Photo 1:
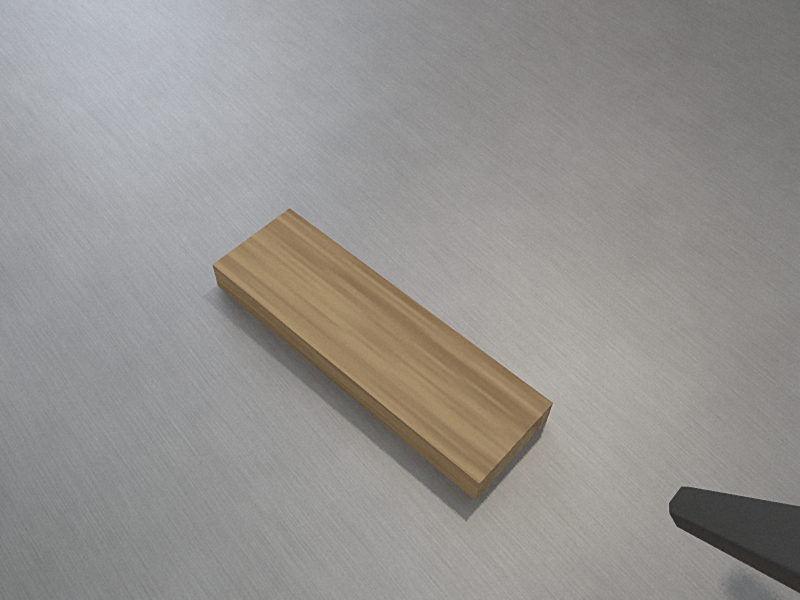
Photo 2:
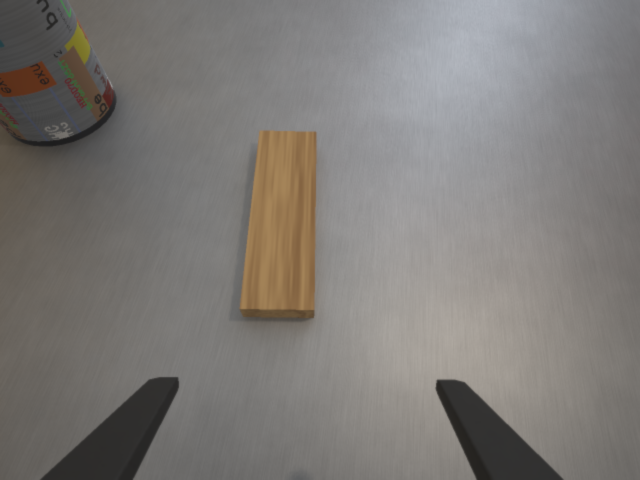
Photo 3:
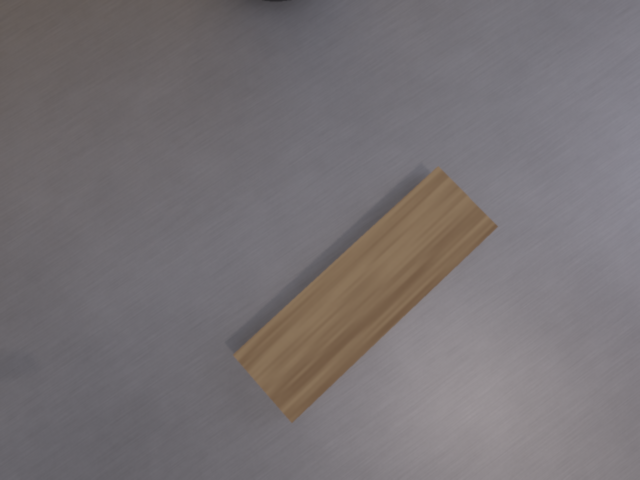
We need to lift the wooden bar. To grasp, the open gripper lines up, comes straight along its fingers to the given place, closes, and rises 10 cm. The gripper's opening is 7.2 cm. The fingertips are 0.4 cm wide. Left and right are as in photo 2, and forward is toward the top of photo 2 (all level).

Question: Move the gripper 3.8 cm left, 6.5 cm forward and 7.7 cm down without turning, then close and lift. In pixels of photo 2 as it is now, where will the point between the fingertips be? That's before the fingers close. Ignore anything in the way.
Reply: (239, 279)

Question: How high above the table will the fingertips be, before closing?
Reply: 0.6 cm

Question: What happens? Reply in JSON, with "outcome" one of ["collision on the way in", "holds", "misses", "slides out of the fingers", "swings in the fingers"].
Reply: {"outcome": "collision on the way in"}

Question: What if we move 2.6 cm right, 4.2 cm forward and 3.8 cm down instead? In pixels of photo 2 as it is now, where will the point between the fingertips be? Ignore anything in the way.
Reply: (371, 293)

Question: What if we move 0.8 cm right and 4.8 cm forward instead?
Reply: (334, 235)

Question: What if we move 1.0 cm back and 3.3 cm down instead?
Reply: (307, 431)

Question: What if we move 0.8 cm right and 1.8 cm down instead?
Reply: (333, 393)
